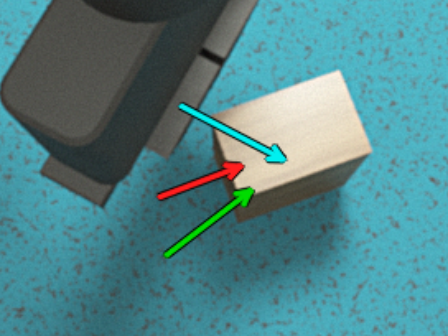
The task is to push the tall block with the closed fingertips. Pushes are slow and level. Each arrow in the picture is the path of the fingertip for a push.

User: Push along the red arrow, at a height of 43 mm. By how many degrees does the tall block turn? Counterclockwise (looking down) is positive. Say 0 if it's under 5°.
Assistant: 0

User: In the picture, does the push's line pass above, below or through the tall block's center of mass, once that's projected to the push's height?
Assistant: Through it

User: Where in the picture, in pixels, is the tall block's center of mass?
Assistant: (284, 154)

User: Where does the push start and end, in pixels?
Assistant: From (159, 196) to (240, 166)
